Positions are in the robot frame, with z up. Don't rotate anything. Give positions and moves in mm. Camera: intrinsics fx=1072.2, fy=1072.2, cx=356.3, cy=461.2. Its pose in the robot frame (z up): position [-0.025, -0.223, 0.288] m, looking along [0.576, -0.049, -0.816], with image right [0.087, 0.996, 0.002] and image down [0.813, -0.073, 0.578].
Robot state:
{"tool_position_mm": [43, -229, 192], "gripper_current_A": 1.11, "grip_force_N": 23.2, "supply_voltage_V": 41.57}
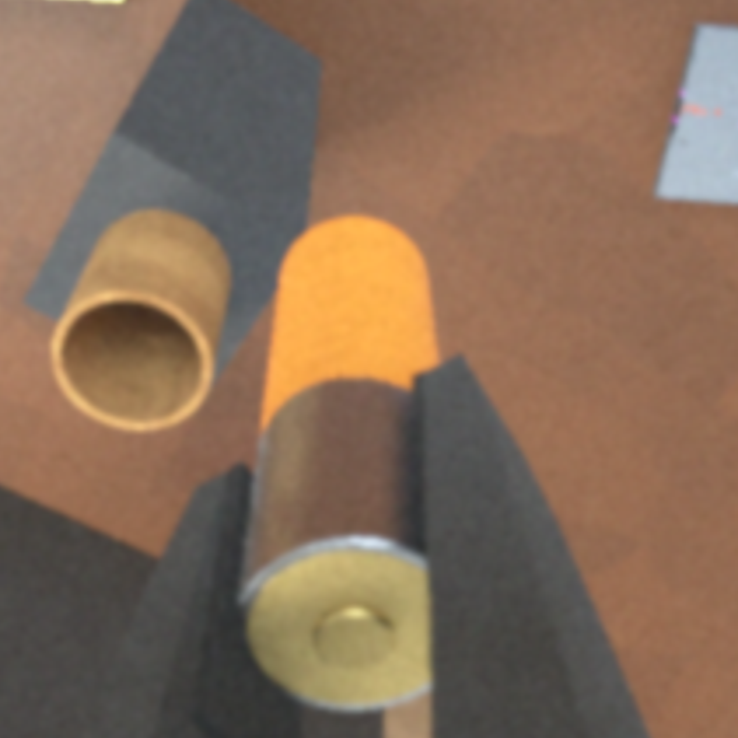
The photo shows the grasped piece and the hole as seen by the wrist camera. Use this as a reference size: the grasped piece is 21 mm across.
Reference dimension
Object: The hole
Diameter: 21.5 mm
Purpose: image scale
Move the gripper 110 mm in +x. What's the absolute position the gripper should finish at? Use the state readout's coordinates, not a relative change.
[153, -229, 192]
